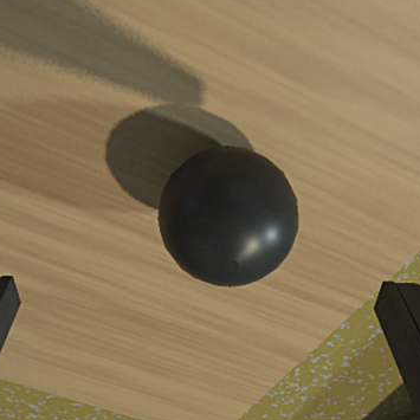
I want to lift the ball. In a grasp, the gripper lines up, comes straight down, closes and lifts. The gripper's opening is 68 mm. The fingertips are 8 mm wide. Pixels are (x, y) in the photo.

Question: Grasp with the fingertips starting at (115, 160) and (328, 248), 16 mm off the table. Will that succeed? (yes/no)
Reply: yes
